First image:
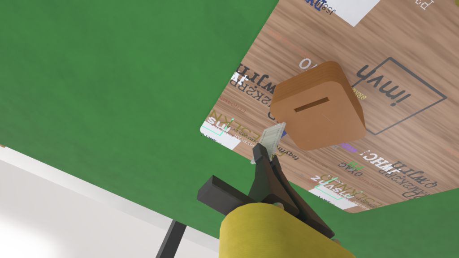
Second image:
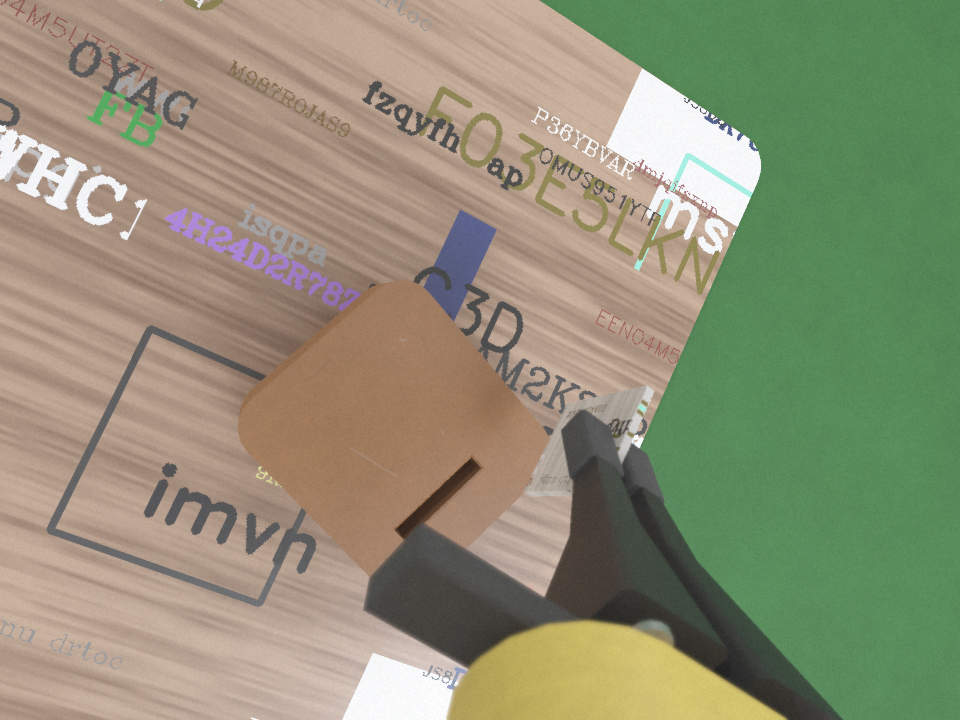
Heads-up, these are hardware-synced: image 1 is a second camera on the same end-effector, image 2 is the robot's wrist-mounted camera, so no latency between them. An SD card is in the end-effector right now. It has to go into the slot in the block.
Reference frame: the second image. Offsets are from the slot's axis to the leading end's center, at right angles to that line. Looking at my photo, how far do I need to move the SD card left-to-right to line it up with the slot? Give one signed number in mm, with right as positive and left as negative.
-22.8 mm
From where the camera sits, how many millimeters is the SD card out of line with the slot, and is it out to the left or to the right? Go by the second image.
22.8 mm, to the right
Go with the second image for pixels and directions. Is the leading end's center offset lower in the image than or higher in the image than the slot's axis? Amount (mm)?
14.0 mm higher
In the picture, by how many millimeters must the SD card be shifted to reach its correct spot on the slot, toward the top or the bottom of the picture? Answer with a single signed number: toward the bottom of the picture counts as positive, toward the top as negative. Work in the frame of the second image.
+14.0 mm
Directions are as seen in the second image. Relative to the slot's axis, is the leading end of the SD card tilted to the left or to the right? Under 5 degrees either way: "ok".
Left
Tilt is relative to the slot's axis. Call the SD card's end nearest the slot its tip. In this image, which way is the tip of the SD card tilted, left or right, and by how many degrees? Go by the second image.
Left, 8 degrees
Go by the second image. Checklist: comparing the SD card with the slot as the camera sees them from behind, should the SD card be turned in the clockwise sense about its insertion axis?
Yes
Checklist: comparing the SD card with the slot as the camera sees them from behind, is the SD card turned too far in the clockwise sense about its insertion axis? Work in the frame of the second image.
No
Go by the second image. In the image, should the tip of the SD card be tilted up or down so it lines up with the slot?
up
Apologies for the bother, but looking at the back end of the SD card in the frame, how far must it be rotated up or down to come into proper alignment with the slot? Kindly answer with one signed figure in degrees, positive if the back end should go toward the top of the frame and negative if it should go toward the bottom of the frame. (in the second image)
-13°
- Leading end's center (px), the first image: (274, 126)
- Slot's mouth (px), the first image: (310, 105)
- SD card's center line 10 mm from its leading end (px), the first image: (270, 136)
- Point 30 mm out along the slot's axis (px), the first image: (309, 134)
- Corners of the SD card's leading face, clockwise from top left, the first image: (264, 128), (284, 121), (286, 123), (266, 130)
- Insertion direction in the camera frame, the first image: [0.28, -0.72, 0.64]
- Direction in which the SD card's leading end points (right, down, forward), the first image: [0.41, -0.81, 0.42]
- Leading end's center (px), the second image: (548, 449)
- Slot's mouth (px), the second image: (439, 499)
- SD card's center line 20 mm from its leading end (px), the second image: (595, 442)
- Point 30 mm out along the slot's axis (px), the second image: (472, 532)
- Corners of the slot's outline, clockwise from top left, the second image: (394, 530), (472, 457), (482, 468), (405, 542)
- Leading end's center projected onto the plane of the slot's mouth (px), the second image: (526, 438)
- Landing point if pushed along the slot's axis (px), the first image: (277, 113)
